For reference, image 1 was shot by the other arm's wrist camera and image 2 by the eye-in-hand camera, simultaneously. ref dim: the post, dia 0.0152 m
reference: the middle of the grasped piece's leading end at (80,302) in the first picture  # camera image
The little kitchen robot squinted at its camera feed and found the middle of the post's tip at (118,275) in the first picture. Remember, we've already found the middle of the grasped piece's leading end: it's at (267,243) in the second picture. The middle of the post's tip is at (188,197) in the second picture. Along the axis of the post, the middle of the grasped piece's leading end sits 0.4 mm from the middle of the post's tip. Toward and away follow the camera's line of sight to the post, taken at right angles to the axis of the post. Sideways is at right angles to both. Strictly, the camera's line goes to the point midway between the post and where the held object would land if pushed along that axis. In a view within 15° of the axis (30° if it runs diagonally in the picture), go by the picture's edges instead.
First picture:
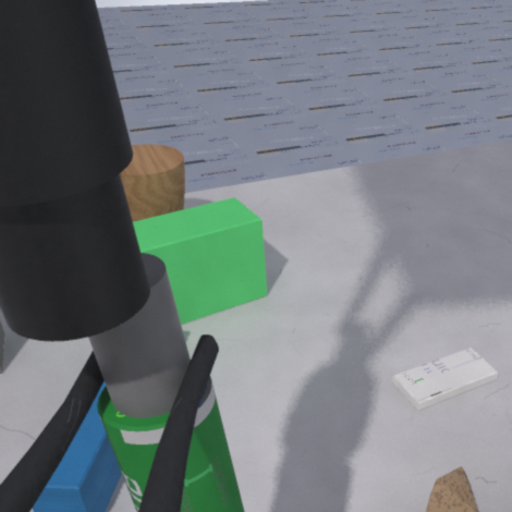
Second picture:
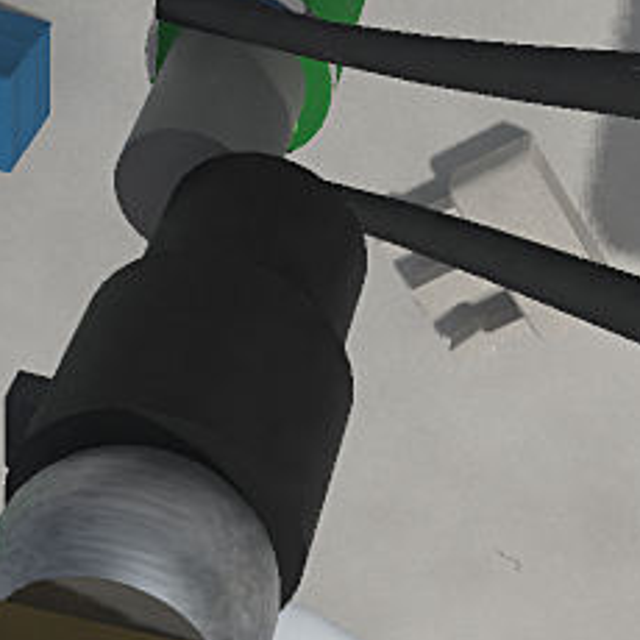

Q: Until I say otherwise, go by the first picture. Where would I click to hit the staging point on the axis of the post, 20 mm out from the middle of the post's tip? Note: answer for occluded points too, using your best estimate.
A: (83,164)
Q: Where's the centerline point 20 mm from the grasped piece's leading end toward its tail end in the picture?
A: (41,185)
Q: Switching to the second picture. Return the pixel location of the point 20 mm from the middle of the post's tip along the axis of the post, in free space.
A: (143,307)
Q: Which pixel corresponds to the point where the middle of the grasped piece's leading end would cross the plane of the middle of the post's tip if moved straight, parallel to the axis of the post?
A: (268,241)
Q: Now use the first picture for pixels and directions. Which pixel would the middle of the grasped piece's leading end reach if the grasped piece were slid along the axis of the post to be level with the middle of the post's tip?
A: (81,304)
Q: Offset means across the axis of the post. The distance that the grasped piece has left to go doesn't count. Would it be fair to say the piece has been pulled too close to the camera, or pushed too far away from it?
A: pulled
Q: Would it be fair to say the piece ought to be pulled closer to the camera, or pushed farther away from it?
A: pushed
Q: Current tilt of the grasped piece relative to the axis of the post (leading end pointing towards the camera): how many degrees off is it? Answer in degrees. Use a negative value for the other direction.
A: 1
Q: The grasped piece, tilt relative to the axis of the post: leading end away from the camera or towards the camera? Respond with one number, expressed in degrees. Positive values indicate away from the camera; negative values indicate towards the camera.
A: -1
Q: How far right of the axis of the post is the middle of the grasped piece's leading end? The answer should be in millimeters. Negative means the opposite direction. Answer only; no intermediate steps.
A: -6.7
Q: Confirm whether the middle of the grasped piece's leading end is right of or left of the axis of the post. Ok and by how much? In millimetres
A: 6.7 mm left
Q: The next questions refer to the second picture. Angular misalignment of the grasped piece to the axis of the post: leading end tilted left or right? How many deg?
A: 1° right
